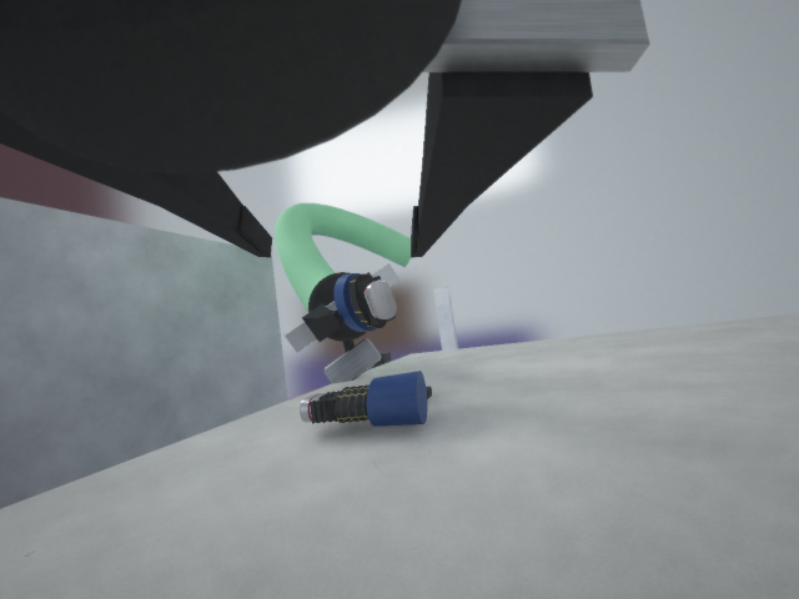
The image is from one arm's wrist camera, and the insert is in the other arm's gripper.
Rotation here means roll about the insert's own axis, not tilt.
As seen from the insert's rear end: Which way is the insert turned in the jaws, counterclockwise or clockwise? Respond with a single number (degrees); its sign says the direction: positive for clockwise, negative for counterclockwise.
-14
